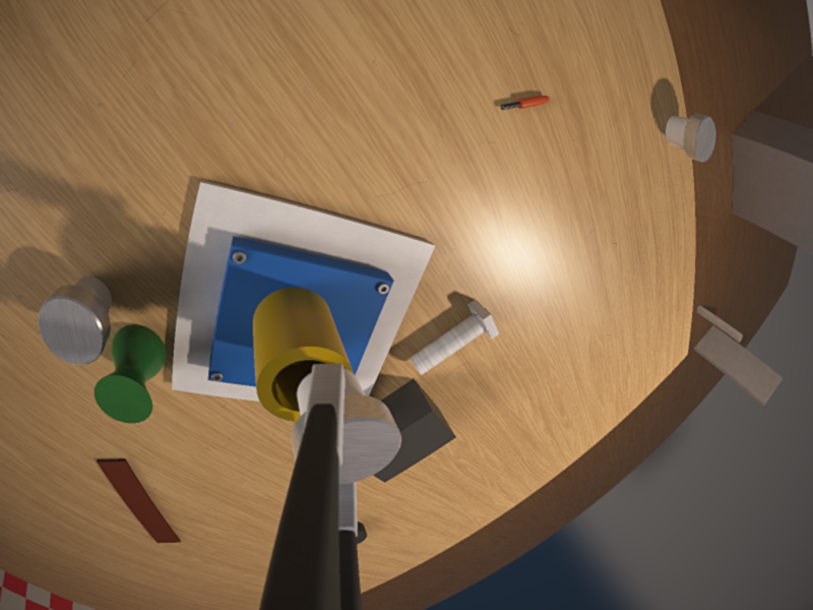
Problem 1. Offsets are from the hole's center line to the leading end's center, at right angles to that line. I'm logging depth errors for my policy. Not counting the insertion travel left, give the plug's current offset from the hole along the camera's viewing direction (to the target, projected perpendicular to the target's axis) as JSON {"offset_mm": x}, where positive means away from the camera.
{"offset_mm": 3.3}

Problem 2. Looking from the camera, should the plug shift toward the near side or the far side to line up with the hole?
Near side

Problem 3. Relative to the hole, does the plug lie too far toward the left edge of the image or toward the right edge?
It lies too far toward the right edge.

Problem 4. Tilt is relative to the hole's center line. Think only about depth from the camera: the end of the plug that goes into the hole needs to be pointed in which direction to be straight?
Away from the camera

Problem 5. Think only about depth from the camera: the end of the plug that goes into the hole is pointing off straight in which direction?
Toward the camera

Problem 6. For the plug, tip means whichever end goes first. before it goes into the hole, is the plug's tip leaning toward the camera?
yes
